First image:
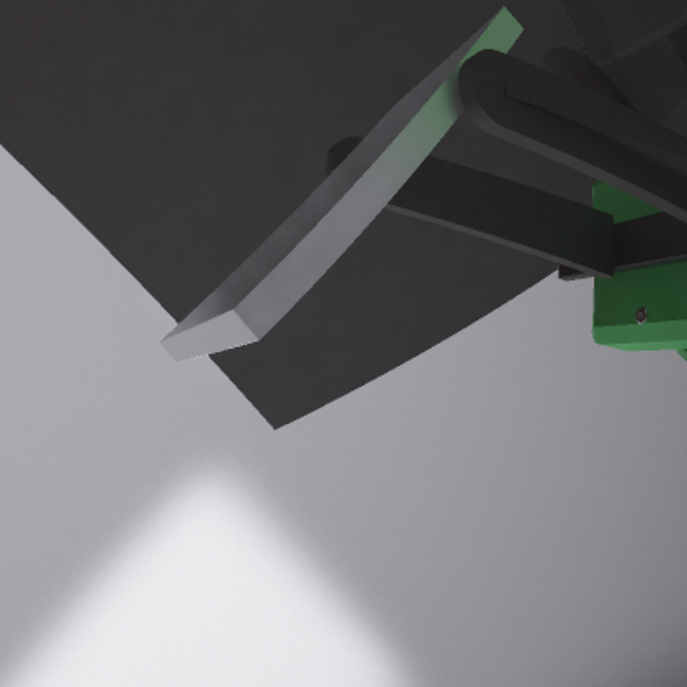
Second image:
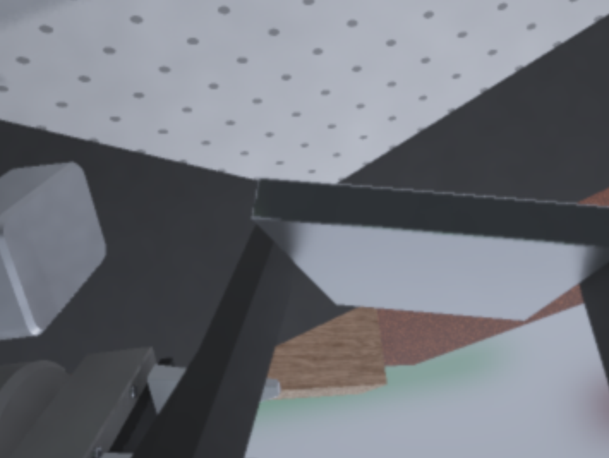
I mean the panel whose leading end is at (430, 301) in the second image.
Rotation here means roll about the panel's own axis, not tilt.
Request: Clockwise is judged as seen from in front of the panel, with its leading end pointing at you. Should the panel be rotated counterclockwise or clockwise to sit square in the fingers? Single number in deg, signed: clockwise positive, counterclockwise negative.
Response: +4.8

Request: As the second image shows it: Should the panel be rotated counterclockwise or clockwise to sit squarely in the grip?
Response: Counterclockwise

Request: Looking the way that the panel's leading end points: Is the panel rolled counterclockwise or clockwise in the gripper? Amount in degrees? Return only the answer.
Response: Clockwise, 4.8°

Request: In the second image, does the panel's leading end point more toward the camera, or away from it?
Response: Away

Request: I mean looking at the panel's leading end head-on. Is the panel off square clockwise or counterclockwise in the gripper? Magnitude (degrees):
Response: Counterclockwise, 4.8°
